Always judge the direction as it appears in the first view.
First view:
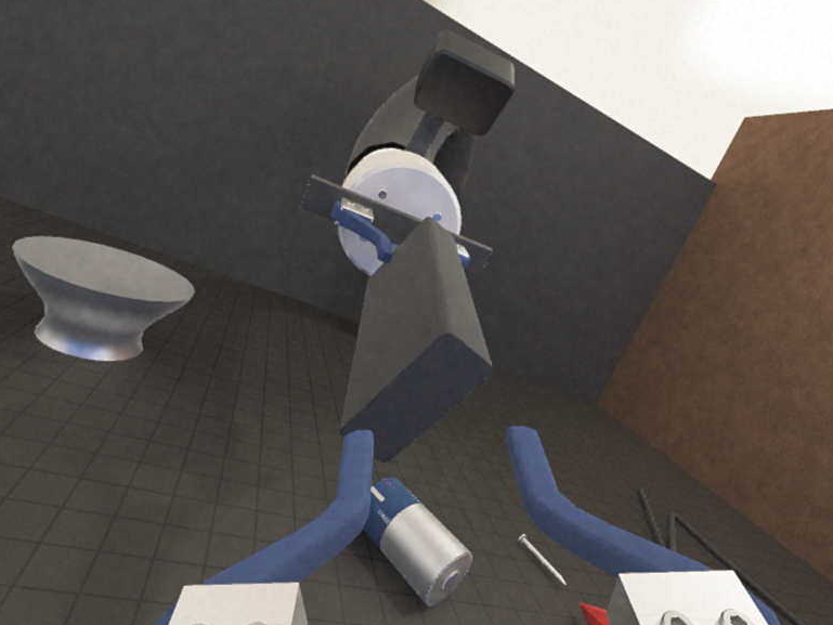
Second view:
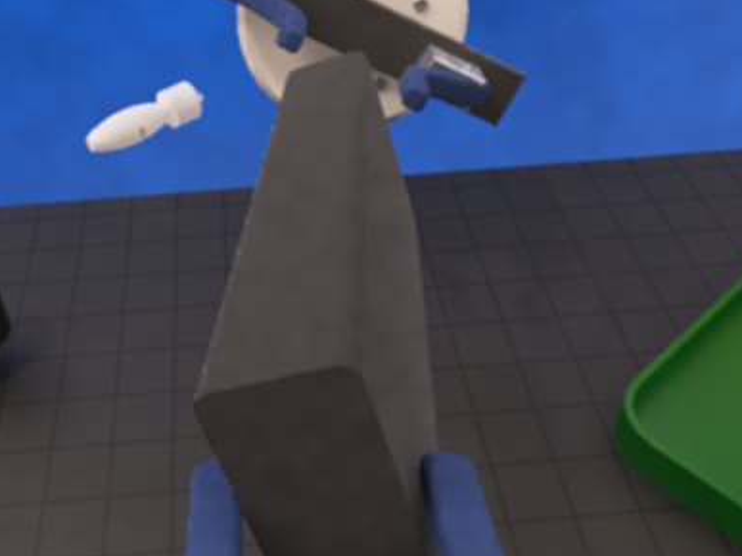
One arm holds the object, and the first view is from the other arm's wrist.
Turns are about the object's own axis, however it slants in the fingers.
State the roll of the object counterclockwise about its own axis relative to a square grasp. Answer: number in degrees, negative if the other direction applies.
-18
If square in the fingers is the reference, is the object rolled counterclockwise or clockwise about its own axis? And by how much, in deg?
18° clockwise
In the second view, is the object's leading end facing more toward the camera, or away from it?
away
